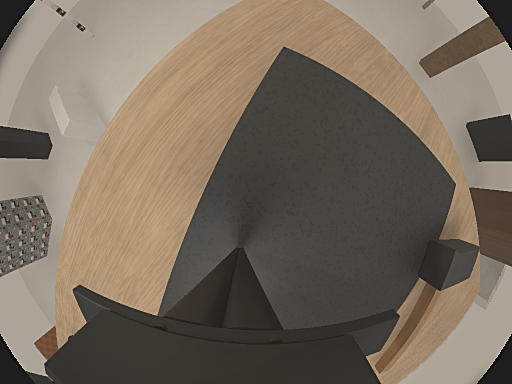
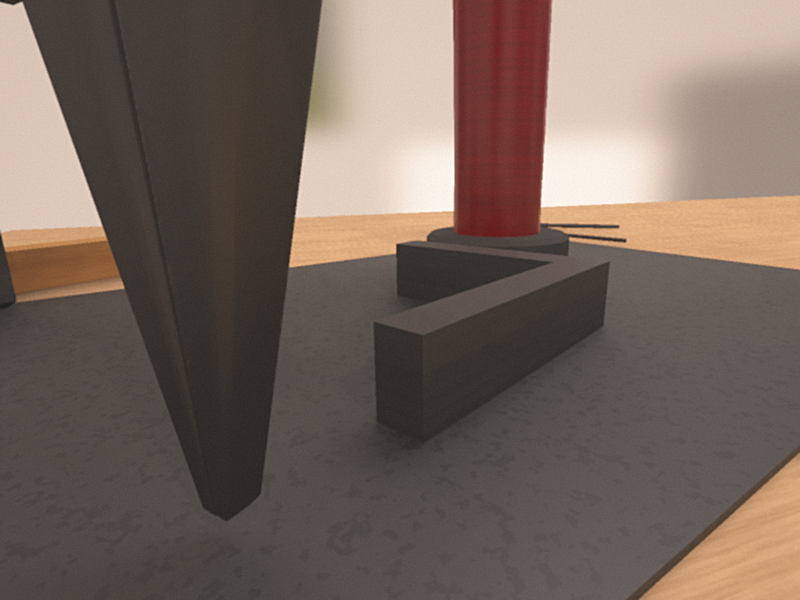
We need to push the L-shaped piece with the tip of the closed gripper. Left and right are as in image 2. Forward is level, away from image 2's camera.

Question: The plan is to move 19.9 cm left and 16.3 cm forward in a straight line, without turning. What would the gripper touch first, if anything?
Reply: The mallet
